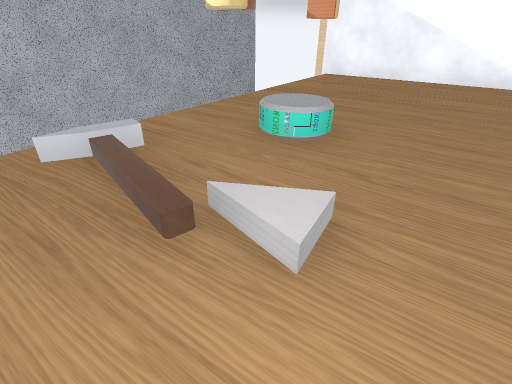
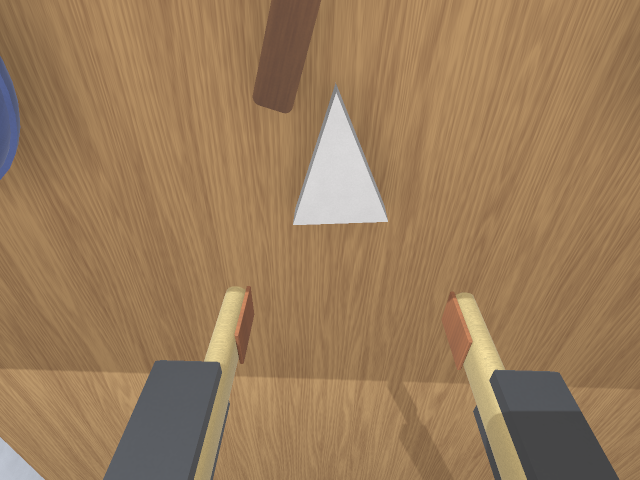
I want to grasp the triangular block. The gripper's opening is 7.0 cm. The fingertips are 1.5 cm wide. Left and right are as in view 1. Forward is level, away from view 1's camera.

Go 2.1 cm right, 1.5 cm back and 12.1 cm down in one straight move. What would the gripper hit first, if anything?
The table
